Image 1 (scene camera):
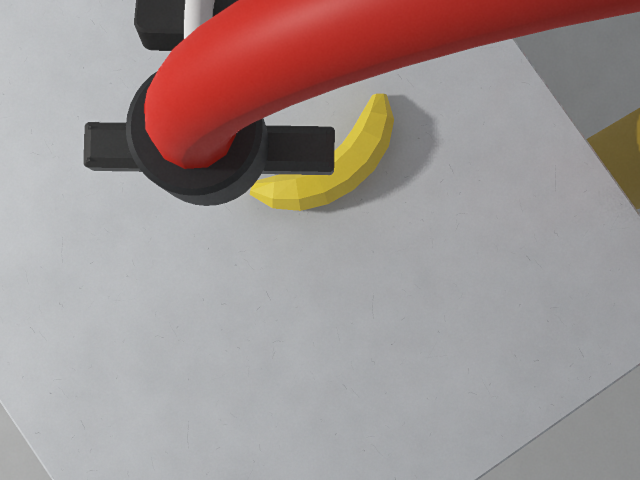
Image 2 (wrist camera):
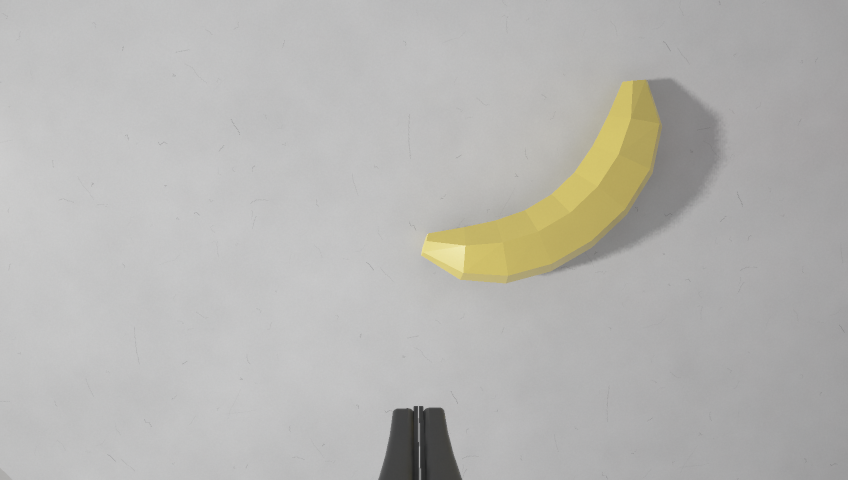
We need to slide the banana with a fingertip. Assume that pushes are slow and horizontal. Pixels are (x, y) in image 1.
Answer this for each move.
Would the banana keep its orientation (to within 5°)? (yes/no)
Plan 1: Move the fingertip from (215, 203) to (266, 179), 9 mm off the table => yes
